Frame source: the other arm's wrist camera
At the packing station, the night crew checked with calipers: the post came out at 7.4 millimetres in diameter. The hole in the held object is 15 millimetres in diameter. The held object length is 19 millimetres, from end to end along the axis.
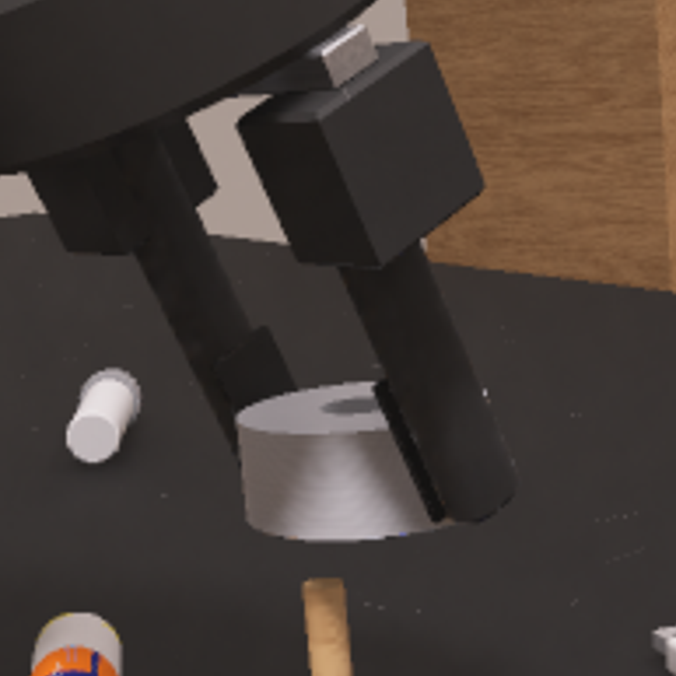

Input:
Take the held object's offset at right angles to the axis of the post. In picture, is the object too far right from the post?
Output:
Yes

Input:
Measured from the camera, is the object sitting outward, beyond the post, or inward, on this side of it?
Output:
Outward

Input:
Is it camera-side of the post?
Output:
No.
